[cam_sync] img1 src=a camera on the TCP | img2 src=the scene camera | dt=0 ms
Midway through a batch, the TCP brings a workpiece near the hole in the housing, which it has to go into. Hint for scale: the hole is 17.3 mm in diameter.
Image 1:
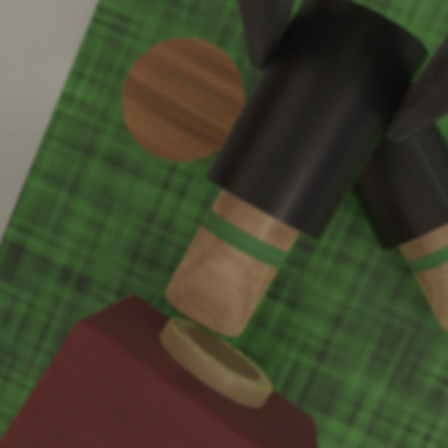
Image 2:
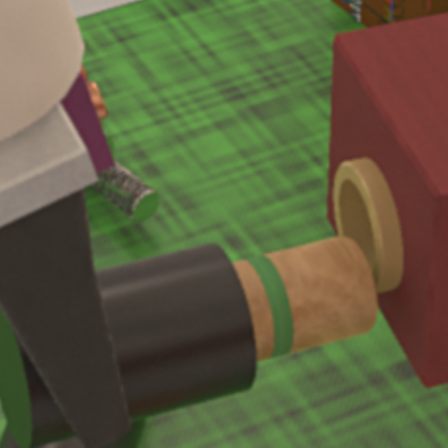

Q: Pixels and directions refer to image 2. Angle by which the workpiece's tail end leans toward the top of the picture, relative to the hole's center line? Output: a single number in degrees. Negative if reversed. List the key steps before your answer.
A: Tip at [356, 283]
50 mm back along its center line: [80, 354]
If it were straight, that would be at [74, 346]
The difference has a component of 9.0 px toward the bottom of the picture
At about 6.21 px/mm, that's 9.0 / 6.21 = 1.4 mm
Its tail end leans asin(1.4 / 50) = 2° that way, so its tip points toward the top of the picture
So: -2
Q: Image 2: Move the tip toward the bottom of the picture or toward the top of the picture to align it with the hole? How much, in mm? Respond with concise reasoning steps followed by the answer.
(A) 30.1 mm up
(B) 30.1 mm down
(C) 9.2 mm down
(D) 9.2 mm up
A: Tip at [356, 283], hole at [356, 228]
Gap along the axis ≈ 2.7 mm
Pushed straight in, it lands at [371, 280]
Its miss has a component of 54.3 px toward the bottom of the picture
Scale that way ≈ 5.91 px/mm
Offset = 54.3 / 5.91 = 9.2 mm
So: D
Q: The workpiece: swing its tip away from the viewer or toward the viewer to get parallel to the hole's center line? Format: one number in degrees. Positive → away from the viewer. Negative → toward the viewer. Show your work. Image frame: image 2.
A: If it were straight, the workpiece would be seen about 73° from end-on
It's seen about 69° from end-on
Its tail end leans 73 - 69 = 4° toward the viewer, so its tip points away from the viewer
So: -4
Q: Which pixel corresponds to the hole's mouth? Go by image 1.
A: [222, 352]
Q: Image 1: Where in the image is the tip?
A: [201, 314]
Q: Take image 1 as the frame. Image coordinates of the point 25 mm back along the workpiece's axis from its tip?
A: [264, 202]
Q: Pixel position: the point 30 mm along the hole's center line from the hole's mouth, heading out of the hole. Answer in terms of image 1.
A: [313, 219]
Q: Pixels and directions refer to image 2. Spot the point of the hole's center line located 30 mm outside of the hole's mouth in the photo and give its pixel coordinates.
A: [191, 263]
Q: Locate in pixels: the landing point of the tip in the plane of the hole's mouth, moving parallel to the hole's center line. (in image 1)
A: [193, 325]
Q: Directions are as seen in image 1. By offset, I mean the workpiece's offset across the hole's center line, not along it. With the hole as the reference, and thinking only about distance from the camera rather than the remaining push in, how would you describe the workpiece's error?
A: Further from the camera than the target
